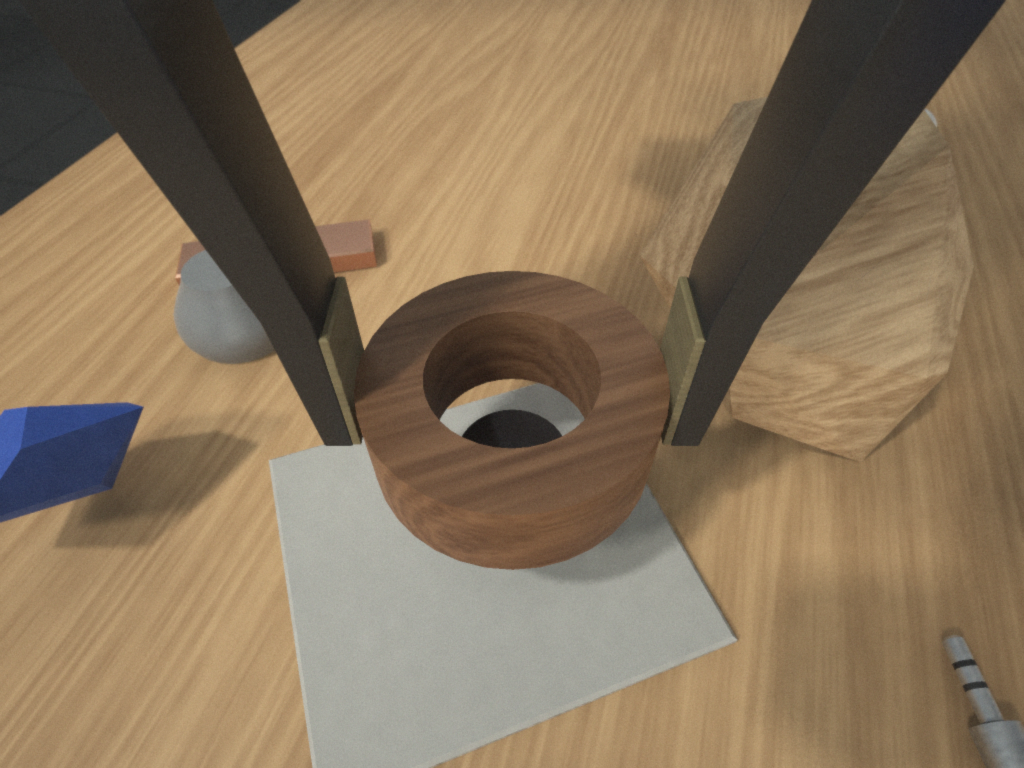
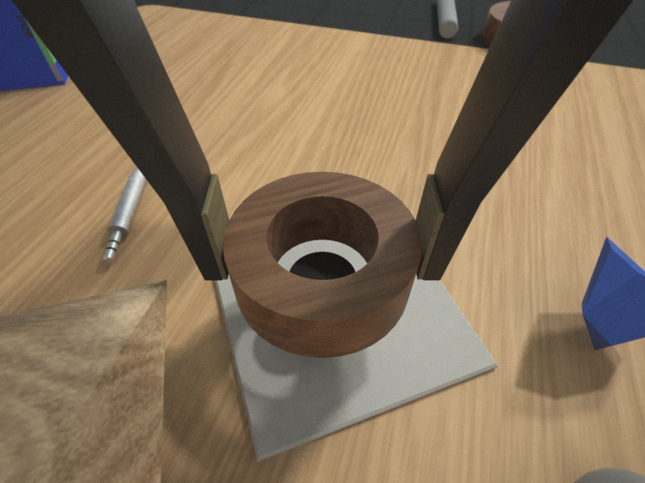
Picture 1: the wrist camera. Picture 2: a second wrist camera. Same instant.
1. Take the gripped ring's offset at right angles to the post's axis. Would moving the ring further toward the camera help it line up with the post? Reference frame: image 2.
No
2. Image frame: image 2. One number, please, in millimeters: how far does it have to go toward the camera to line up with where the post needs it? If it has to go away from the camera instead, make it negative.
-1 mm
